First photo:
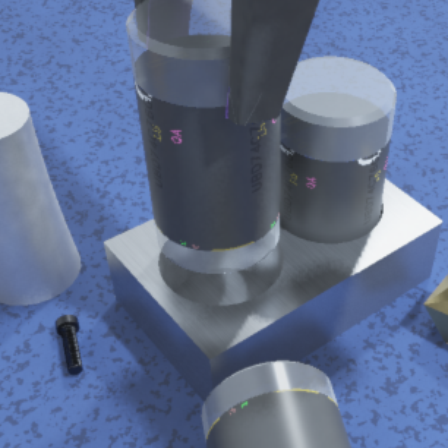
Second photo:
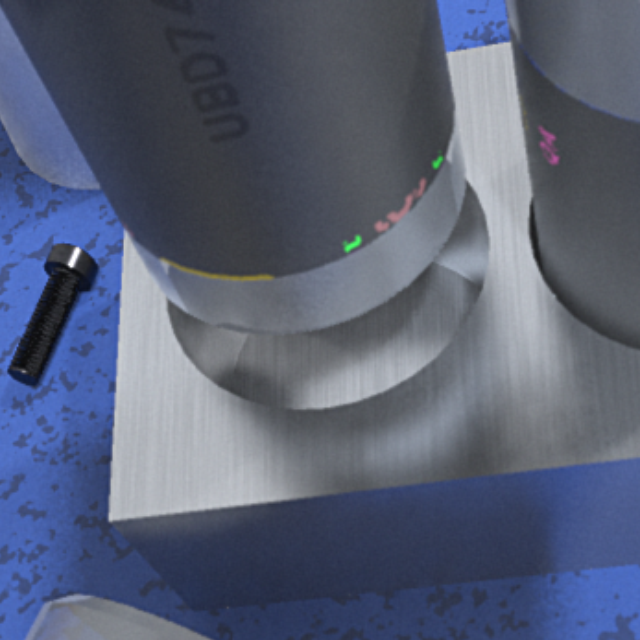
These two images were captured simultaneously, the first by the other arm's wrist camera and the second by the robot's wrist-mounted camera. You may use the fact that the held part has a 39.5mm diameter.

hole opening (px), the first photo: [221, 258]
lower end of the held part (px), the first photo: [218, 236]
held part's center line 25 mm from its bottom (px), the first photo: [214, 174]
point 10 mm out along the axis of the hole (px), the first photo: [220, 237]
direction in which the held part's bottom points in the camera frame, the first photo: [-0.06, 0.73, 0.69]
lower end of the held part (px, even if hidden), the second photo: [302, 205]
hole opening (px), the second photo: [324, 263]
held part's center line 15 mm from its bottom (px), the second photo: [267, 106]
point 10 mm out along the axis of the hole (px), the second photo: [303, 209]
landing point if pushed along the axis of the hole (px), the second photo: [323, 258]
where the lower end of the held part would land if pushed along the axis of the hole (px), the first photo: [220, 257]
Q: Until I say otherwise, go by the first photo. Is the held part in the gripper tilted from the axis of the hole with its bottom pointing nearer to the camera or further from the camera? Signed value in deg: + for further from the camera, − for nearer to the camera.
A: -2
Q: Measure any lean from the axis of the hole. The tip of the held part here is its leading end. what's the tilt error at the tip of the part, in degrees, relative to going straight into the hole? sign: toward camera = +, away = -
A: +2°
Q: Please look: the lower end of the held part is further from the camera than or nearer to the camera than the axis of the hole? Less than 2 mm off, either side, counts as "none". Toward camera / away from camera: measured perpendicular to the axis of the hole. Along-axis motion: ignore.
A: none
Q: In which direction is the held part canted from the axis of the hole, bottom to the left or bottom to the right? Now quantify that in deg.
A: 0°
